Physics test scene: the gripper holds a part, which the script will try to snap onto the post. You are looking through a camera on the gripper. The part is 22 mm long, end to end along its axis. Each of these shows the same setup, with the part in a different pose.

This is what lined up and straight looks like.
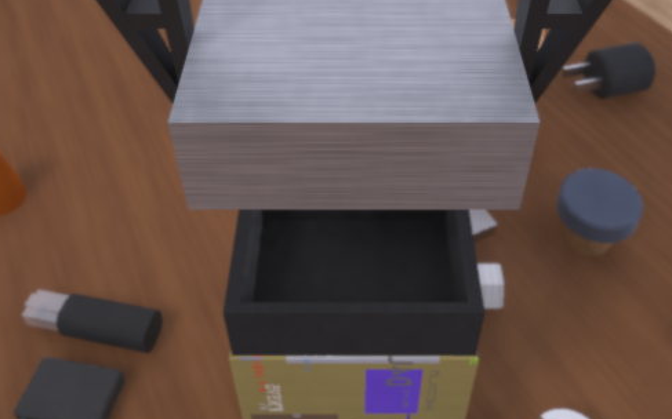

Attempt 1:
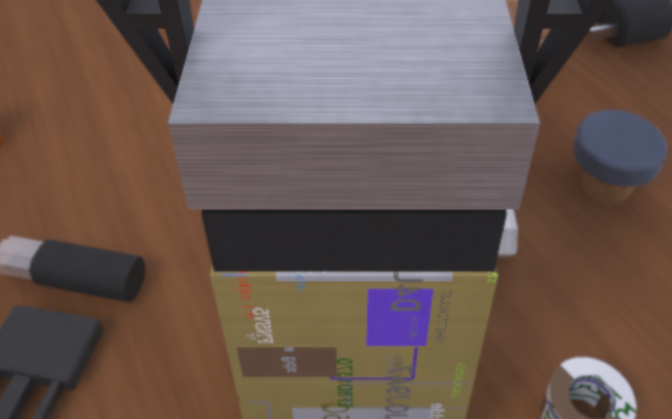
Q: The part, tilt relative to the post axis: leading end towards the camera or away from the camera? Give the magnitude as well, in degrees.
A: 0°
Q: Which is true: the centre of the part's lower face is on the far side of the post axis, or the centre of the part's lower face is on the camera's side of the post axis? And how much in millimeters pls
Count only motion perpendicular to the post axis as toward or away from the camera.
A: 0 mm
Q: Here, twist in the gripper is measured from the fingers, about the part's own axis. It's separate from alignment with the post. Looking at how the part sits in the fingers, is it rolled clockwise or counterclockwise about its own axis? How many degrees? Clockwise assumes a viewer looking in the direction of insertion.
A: 0°

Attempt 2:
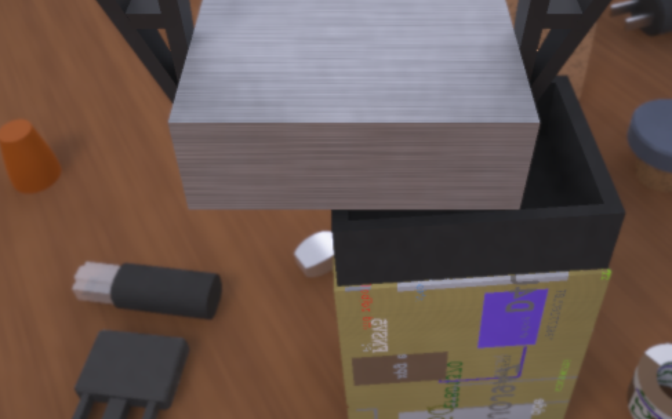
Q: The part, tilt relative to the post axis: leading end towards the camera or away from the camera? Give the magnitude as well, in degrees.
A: 0°
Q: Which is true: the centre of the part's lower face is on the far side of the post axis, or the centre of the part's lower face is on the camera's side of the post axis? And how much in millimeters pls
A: 3 mm to the camera's side
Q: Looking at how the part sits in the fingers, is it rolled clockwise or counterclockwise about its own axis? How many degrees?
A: 0°

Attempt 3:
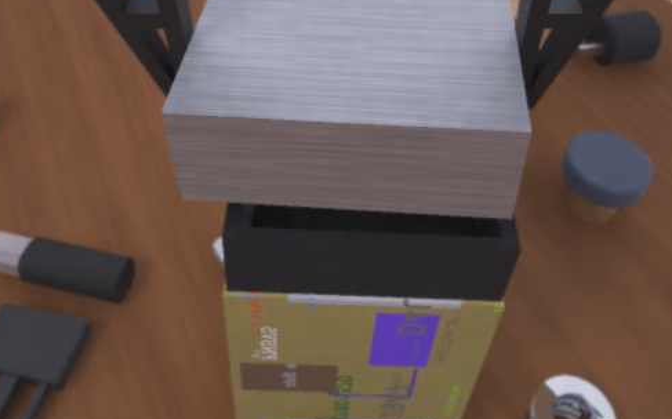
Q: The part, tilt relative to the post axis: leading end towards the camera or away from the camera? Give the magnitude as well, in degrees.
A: 1° towards
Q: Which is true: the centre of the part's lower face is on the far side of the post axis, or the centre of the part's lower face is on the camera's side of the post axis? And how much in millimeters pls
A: 2 mm to the far side
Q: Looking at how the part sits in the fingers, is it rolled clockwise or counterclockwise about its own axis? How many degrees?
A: 4° clockwise

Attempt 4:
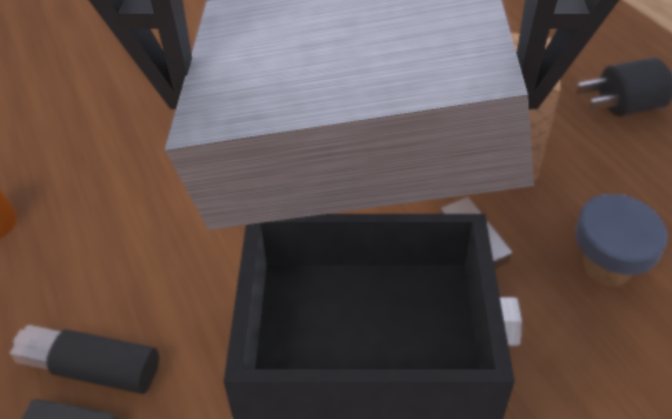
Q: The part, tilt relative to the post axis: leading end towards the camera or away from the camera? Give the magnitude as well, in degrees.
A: 0°
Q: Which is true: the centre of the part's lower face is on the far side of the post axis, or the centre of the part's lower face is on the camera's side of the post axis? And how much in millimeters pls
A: 18 mm to the far side
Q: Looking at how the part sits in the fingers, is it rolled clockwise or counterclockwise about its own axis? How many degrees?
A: 0°
